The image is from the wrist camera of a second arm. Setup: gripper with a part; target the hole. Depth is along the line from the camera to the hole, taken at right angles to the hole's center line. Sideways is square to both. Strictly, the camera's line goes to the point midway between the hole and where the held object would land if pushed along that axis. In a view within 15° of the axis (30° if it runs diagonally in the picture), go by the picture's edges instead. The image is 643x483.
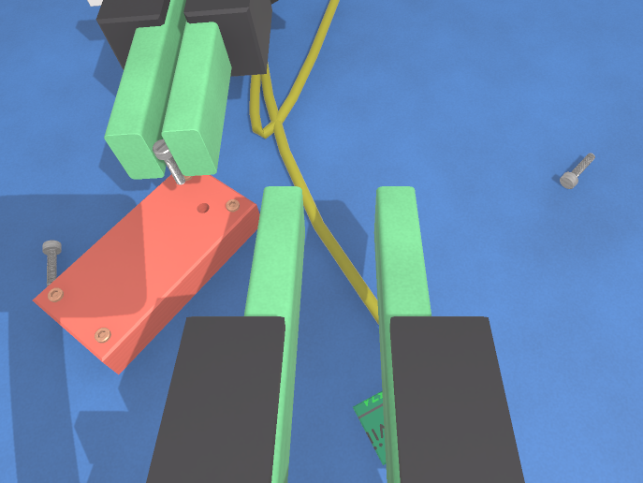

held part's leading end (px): (181, 181)
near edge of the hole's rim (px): (205, 212)
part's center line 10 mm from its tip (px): (169, 160)
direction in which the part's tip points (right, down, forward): [0.08, 0.53, 0.84]
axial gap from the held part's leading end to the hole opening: 15.3 mm
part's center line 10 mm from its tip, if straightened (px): (171, 161)
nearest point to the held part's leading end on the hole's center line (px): (190, 180)
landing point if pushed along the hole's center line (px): (194, 208)

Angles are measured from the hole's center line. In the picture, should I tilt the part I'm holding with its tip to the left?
Yes

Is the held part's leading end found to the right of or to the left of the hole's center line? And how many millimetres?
2.7 mm left
